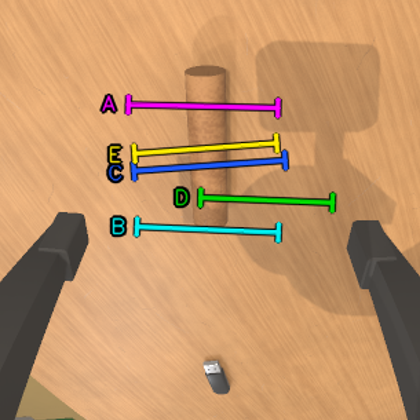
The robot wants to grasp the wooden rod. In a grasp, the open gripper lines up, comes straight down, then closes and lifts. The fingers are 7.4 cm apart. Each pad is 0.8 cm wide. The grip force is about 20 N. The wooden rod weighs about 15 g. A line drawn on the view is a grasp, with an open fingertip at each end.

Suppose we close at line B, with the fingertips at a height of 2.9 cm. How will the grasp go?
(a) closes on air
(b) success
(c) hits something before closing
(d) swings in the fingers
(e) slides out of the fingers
a
